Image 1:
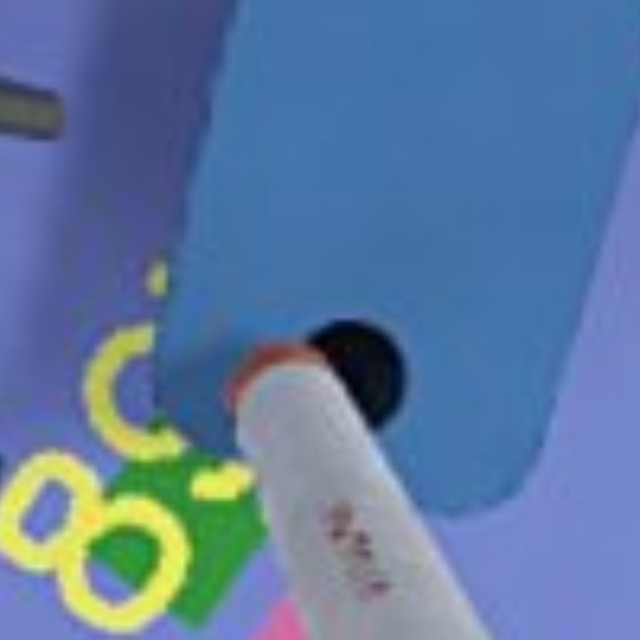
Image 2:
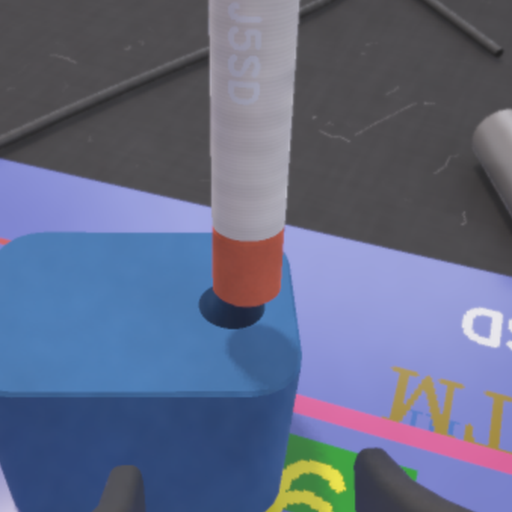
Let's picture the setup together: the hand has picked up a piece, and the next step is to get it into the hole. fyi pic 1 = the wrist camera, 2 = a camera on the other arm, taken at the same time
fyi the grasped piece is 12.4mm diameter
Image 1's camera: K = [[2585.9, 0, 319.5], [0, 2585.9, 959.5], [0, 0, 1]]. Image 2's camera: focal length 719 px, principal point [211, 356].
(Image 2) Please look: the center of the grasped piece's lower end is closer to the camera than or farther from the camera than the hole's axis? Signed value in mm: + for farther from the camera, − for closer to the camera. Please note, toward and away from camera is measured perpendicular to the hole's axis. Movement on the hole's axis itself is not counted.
-6.8
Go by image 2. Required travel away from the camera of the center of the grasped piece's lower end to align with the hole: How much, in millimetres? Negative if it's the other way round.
6.8
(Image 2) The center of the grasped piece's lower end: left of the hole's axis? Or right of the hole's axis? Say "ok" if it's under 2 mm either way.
right
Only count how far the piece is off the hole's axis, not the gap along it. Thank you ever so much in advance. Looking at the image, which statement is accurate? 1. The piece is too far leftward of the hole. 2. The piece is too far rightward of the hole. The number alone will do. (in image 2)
2
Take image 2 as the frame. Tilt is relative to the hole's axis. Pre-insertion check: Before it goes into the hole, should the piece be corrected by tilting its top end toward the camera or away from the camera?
Its top end should be tilted 7° toward the camera.
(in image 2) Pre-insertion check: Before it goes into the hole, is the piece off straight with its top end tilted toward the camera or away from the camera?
Its top end is tilted 7° away from the camera.
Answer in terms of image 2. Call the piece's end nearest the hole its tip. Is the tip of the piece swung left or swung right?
It's swung right.
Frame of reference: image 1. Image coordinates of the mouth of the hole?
[350, 379]
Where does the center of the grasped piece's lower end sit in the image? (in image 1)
[282, 396]
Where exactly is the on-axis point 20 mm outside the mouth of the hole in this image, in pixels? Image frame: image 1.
[346, 411]
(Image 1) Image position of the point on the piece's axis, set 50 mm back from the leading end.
[327, 494]
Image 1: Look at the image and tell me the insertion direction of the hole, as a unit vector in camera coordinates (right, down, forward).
[0.03, -0.38, 0.92]
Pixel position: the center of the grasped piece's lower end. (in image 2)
[246, 289]
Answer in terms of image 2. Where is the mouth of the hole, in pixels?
[232, 305]
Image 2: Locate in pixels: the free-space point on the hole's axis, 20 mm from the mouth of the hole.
[236, 225]
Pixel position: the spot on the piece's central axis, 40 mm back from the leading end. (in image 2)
[252, 69]
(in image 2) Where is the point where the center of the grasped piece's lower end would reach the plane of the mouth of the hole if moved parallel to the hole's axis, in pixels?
[243, 330]
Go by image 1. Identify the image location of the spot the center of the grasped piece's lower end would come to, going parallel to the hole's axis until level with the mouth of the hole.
[286, 379]
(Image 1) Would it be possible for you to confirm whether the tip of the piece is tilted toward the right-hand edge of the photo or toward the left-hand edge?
It is tilted toward the left-hand edge.
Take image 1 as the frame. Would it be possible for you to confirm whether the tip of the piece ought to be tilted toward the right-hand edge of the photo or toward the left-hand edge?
It ought to be tilted toward the right-hand edge.
